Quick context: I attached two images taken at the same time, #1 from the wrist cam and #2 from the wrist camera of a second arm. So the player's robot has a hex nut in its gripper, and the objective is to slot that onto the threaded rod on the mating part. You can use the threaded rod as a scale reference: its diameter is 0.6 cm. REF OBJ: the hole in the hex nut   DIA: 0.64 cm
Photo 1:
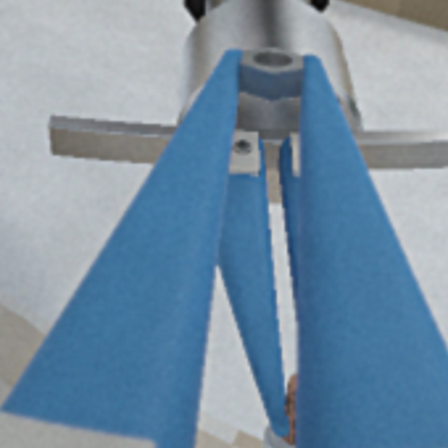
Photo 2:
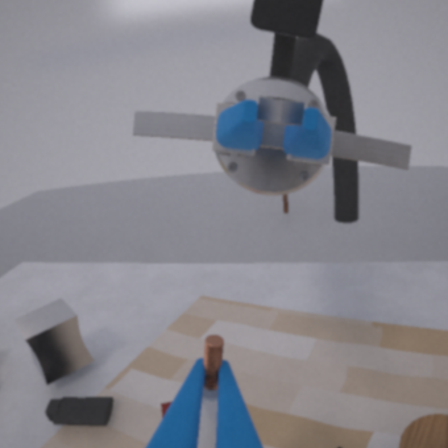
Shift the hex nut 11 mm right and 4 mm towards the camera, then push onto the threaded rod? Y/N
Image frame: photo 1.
No. Tilt the hex nut's tail end 3° towards the camera, pivoting on its leading end. Then make that move, and push it straight on.
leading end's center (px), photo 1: (270, 88)
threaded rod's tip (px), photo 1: (303, 381)
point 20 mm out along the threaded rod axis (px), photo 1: (312, 314)
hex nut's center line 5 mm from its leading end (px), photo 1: (272, 59)
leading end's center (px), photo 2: (279, 121)
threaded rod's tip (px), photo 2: (214, 339)
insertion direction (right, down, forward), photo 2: [-0.09, 0.90, 0.42]
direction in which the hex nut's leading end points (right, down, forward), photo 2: [-0.08, 0.88, 0.47]
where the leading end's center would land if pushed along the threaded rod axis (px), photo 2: (247, 355)
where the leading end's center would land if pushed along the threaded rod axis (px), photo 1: (250, 360)
